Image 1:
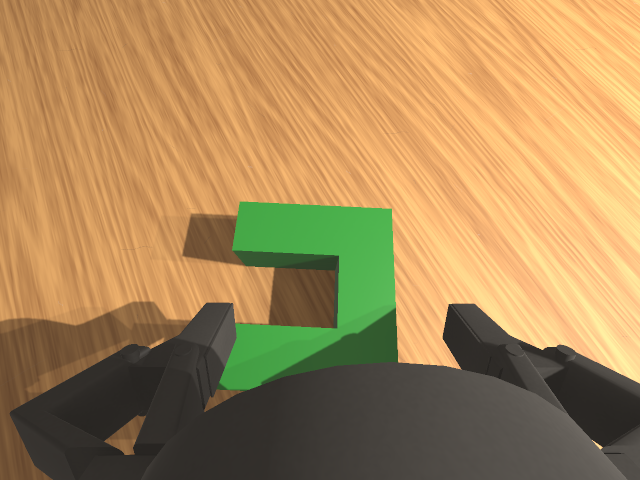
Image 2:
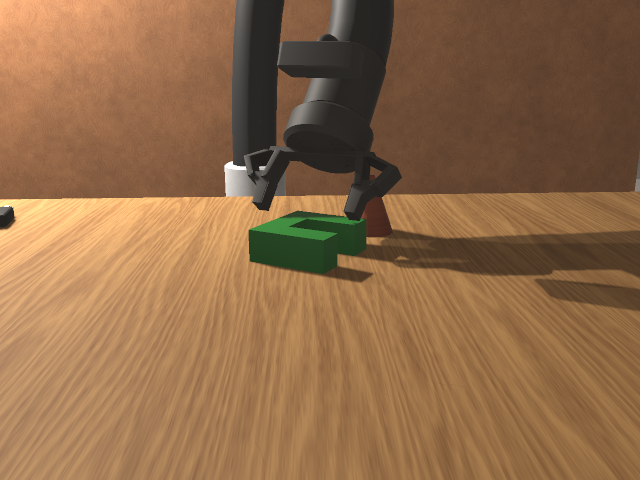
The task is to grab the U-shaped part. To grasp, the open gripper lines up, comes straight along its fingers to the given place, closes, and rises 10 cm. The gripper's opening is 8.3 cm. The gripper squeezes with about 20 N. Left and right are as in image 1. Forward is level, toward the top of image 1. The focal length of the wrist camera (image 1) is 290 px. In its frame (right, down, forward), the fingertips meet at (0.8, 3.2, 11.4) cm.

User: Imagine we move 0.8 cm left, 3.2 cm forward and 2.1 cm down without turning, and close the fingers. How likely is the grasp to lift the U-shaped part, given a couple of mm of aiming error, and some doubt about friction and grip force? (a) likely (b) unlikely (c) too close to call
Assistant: c

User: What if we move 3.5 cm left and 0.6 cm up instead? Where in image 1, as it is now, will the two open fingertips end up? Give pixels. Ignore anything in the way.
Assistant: (137, 319) and (360, 319)

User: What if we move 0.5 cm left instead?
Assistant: (222, 320) and (432, 321)

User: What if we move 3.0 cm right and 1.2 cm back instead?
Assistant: (311, 354) and (528, 354)

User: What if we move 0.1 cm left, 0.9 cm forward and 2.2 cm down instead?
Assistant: (247, 305) and (421, 306)
